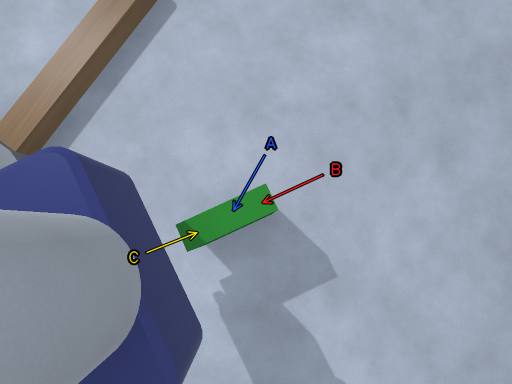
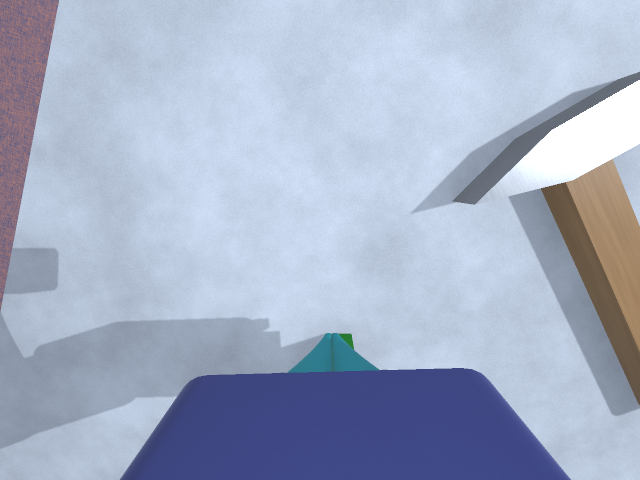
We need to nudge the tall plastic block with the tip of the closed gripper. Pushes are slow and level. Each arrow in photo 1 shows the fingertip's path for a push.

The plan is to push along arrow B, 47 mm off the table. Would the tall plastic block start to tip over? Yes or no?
No
